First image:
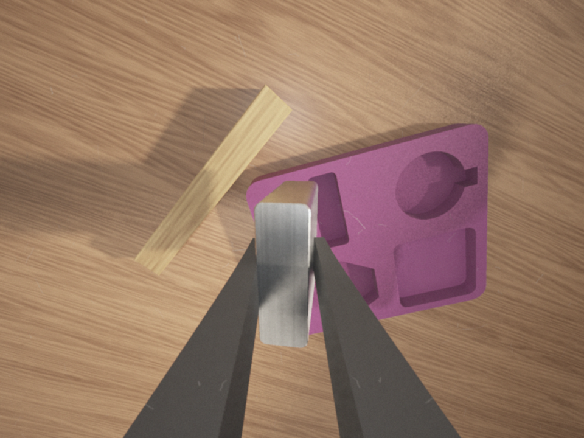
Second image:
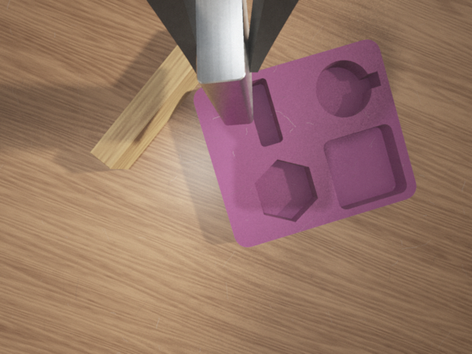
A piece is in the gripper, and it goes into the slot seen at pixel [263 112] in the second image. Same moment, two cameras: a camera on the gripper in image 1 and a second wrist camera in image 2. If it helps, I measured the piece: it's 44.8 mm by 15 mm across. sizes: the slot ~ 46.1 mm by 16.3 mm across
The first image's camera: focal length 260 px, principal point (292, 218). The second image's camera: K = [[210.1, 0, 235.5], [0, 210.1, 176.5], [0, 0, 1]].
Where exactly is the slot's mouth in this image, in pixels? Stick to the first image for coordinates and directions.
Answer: (329, 212)
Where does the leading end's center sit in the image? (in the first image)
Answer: (299, 232)
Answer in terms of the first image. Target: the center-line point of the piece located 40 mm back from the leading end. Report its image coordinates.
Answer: (283, 276)
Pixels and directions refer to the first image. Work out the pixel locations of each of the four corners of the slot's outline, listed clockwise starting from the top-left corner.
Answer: (306, 178), (335, 171), (350, 243), (324, 249)
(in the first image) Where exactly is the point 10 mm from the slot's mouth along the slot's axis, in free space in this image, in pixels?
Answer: (332, 218)
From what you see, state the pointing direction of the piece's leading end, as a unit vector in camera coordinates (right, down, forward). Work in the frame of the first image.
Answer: [0.14, -0.28, 0.95]
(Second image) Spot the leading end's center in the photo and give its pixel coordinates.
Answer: (237, 81)
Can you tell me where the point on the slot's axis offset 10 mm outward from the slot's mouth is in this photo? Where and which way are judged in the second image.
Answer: (266, 108)
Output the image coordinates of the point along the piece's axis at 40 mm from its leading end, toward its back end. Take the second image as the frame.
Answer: (220, 17)
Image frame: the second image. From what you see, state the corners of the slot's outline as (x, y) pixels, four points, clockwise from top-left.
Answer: (243, 83), (265, 77), (284, 141), (261, 147)
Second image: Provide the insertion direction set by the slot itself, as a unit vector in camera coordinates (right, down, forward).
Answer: [-0.02, -0.03, 1.00]
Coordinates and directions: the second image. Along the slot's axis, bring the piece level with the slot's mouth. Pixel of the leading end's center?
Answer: (235, 105)
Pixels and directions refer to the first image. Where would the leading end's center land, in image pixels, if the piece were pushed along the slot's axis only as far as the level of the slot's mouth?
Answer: (296, 204)
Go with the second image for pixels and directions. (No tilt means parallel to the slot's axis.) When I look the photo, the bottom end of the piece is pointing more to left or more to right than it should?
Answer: right
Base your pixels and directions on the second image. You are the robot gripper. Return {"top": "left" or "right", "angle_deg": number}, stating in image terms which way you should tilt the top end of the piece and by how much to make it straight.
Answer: {"top": "right", "angle_deg": 10.3}
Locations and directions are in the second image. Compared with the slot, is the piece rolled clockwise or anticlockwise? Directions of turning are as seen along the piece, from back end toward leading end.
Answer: Clockwise
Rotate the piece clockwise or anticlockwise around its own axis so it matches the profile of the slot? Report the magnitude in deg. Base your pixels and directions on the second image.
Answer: Anticlockwise, 14.5°
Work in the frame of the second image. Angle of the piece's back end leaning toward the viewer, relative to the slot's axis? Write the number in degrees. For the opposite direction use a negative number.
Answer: -2.1
